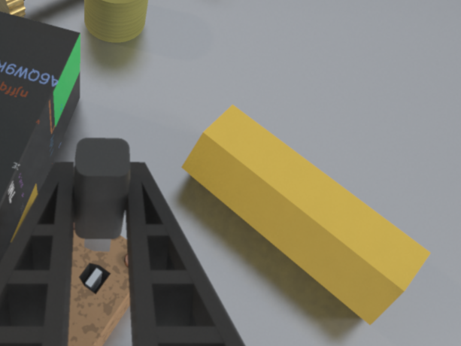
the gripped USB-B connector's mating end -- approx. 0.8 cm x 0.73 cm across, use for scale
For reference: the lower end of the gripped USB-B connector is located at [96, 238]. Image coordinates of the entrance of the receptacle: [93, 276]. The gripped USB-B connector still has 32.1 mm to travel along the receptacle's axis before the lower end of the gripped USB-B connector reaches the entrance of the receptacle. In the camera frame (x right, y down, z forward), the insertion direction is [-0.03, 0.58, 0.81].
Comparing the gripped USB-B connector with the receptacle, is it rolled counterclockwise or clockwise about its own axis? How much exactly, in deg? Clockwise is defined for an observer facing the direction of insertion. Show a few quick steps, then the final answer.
Across its lower end, its midline runs from [84, 238] to [109, 238]
Matched to the receptacle, that would run from [86, 231] to [107, 245]
So it's rolled about 36° counterclockwise
So: Counterclockwise, 36 degrees
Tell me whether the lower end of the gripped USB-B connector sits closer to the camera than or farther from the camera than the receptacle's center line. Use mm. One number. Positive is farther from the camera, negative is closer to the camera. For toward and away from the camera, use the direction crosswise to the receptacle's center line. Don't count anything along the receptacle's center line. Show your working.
Lower end at [96, 238], receptacle at [93, 276]
Gap along the axis ≈ 32.1 mm
Pushed straight in, it lands at [94, 274]
Its miss has a component of 1.8 px farther from the camera
Scale that way ≈ 2.95 px/mm
Offset = 1.8 / 2.95 = 0.6 mm
So: 0.6
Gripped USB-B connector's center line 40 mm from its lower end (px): [101, 174]
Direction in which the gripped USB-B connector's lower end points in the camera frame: [-0.03, 0.58, 0.81]
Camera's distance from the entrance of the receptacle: 21.0 cm
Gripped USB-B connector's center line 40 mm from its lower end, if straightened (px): [101, 174]
